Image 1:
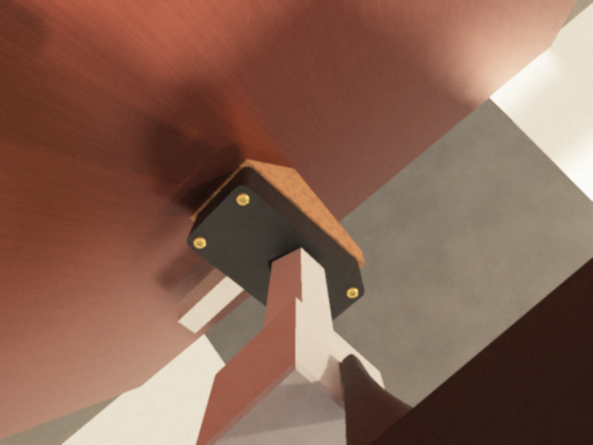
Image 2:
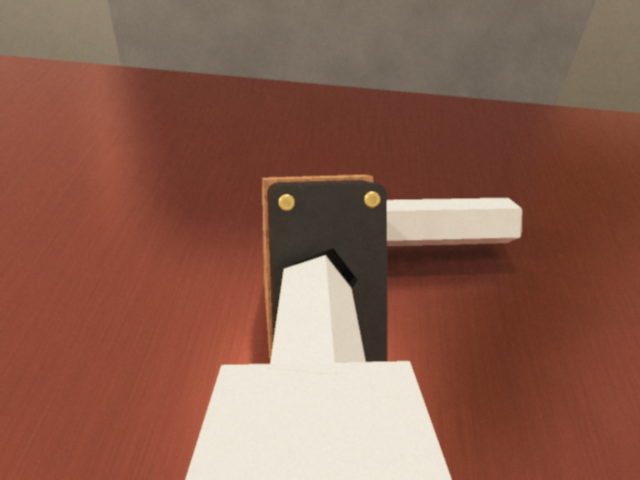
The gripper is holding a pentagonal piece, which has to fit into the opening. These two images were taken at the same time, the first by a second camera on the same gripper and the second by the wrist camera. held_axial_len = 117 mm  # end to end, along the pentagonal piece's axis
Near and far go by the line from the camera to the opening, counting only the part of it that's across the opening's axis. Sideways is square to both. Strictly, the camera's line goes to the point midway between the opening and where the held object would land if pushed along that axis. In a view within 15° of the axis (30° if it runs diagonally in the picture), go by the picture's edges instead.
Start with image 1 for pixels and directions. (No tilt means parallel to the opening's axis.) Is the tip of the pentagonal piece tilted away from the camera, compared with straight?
Yes
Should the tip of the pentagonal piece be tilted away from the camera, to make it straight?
No
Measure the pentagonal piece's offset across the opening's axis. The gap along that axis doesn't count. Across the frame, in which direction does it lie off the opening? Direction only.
right
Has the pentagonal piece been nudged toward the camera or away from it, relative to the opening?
Toward it
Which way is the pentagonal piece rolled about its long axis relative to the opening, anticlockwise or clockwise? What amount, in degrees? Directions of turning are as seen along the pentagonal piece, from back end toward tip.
0°
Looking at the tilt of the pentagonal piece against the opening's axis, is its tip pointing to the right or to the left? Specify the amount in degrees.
0°
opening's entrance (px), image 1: [291, 271]
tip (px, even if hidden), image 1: [297, 272]
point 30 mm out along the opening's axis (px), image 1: [291, 309]
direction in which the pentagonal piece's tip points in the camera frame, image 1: [0.00, -0.27, 0.96]
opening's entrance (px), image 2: [322, 282]
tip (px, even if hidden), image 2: [314, 287]
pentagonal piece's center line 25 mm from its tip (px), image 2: [315, 318]
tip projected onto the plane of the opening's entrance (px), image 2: [312, 283]
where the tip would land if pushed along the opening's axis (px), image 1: [297, 266]
